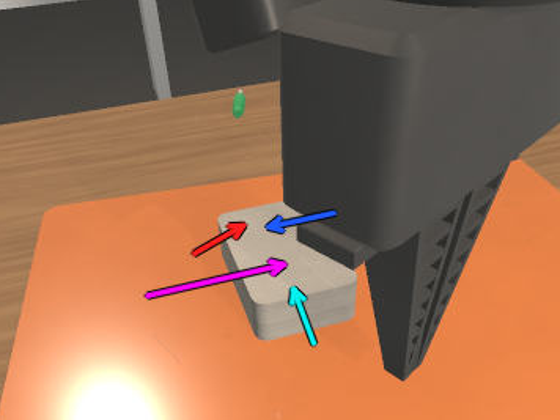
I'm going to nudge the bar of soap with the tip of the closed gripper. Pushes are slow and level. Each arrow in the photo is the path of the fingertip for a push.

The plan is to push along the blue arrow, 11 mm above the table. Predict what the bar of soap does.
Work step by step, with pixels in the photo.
The push goes from (334, 213) to (268, 226).
In the photo, it goes mostly left.
The center of mass is at (282, 263).
The push's line passes above the center of mass.
Pushing left, above the center of mass, turns it counterclockwise.
Answer: It slides, and turns counterclockwise by about 30° (seen from above).
